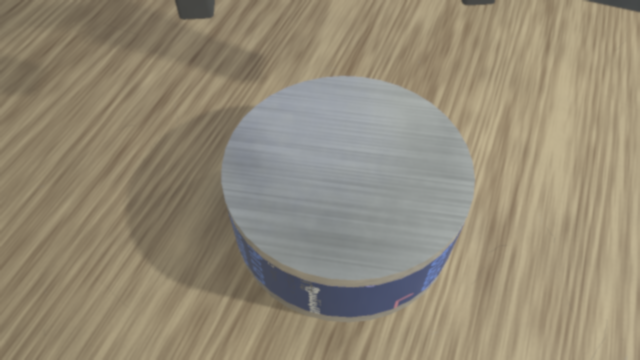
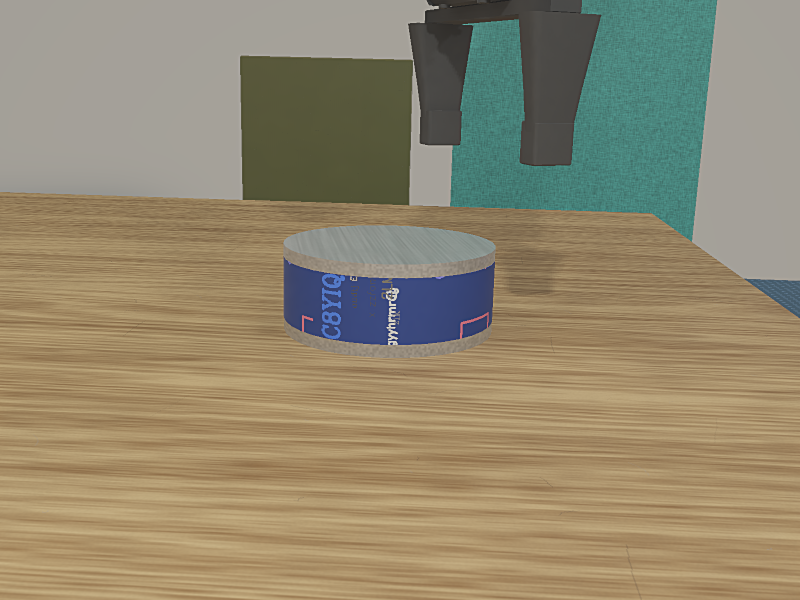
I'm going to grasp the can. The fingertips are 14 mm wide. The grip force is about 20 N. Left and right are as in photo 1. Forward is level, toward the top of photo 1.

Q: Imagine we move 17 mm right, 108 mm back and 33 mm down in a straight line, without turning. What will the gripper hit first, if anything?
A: Nothing
